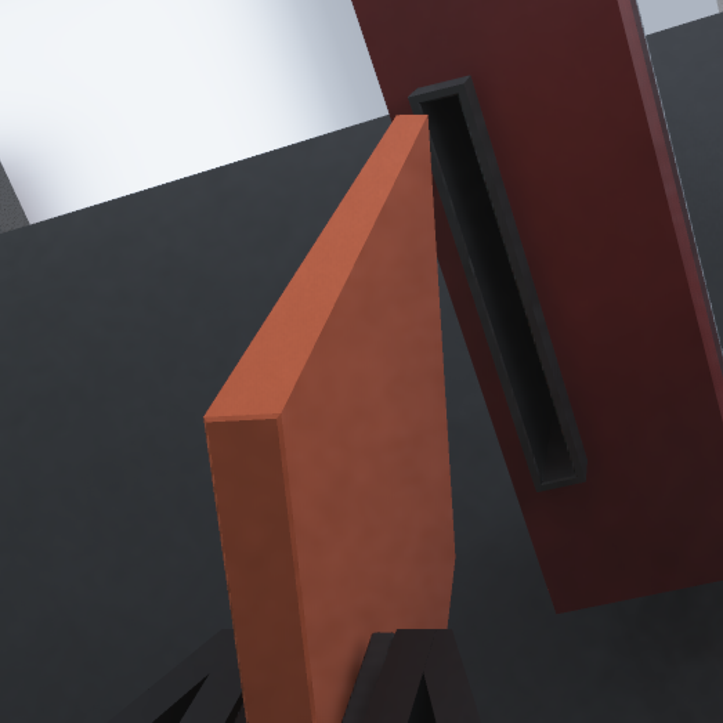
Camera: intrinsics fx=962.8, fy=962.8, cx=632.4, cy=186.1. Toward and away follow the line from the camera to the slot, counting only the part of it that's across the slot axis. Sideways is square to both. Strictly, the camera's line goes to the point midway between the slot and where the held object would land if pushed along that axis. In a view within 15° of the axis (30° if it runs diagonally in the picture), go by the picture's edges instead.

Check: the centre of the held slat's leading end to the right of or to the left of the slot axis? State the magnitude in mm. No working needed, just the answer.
Left, 8.0 mm
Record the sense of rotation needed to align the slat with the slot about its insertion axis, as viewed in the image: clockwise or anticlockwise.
anticlockwise
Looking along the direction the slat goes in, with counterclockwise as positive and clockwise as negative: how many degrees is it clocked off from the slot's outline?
-13.9°
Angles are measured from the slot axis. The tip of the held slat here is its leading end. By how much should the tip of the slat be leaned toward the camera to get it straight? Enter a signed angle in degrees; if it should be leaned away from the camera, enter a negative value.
3.7°
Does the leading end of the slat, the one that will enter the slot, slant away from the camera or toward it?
away
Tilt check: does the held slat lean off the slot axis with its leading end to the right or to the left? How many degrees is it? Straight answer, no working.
Left, 4.9 degrees
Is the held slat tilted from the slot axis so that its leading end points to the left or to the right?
Left
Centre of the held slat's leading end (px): (428, 351)
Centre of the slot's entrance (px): (502, 302)
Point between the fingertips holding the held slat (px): (346, 716)
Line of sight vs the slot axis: 25.8 degrees
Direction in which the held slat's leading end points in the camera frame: [-0.10, -0.28, 0.96]
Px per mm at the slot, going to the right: 6.1
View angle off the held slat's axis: 26.2 degrees
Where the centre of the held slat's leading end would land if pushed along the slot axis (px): (456, 286)
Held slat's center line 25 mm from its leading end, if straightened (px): (384, 452)
